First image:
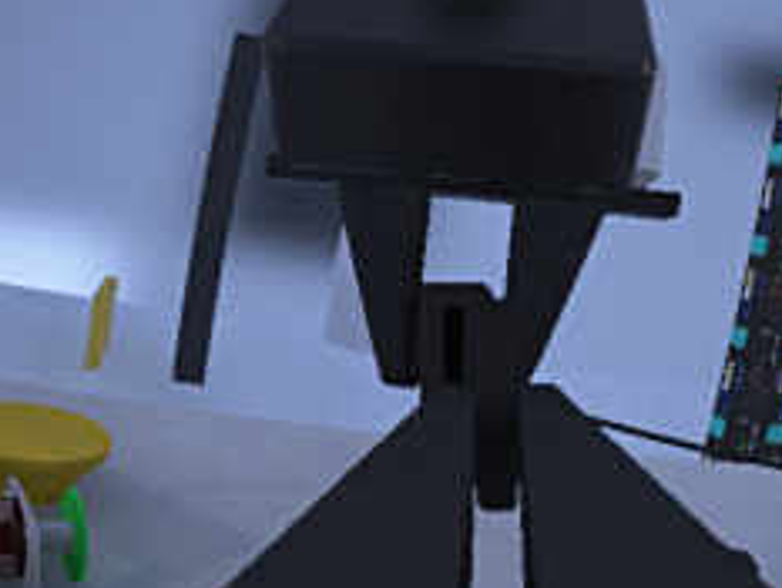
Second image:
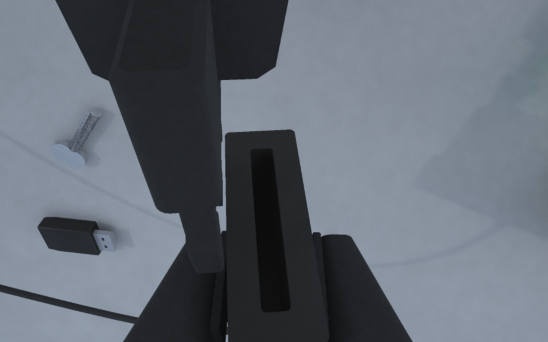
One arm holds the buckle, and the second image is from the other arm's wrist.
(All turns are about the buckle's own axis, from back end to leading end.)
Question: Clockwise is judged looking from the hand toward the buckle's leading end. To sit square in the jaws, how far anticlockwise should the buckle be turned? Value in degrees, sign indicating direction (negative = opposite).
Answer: 0
